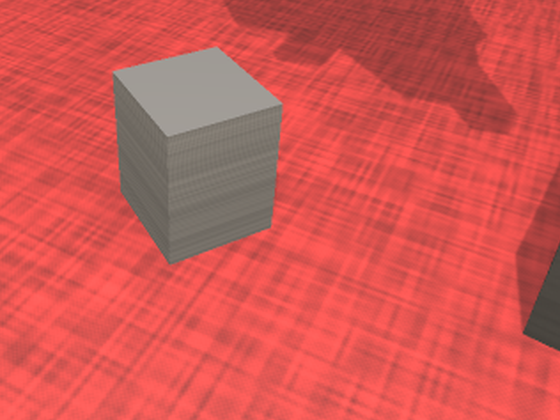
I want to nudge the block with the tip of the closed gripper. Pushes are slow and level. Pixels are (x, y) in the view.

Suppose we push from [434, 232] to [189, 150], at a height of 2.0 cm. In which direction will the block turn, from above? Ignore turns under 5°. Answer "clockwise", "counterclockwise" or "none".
counterclockwise
